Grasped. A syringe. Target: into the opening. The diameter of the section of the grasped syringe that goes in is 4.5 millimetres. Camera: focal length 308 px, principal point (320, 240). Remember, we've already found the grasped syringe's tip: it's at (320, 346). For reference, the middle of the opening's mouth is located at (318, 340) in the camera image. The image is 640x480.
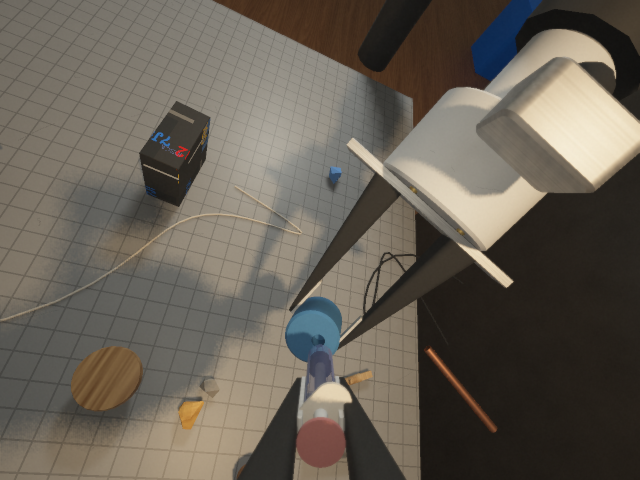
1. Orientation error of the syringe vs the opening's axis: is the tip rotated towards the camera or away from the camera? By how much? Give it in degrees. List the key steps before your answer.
If it were straight, the syringe would be seen about 27° from end-on
It's seen about 21° from end-on
Its back end leans 27 - 21 = 6° towards the camera, so its tip points away from the camera
=> Away, 6°

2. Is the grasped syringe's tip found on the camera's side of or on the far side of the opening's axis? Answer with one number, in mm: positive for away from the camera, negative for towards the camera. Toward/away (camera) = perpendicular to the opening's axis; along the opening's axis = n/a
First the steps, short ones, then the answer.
Tip at (320, 346), opening at (318, 340)
Gap along the axis ≈ 10.4 mm
Pushed straight in, it lands at (322, 339)
Its miss has a component of 2.7 px towards the camera
Scale that way ≈ 1.53 px/mm
Offset = 2.7 / 1.53 = 1.8 mm
=> -1.8

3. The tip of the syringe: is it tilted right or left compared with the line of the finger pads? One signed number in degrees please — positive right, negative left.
0

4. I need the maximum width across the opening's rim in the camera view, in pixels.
14 px

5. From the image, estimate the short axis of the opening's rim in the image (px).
13 px

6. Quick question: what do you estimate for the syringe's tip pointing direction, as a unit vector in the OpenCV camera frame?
[0.00, -0.04, 1.00]

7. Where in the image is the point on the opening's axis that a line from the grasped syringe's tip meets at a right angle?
(315, 348)

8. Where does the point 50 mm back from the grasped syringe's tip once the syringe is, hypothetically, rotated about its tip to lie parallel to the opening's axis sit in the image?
(305, 400)
